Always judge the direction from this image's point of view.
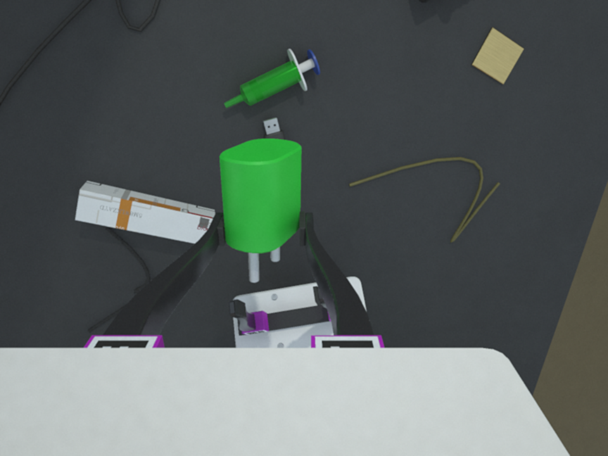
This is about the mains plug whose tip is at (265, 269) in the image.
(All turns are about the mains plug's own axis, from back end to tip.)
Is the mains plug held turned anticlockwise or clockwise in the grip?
clockwise
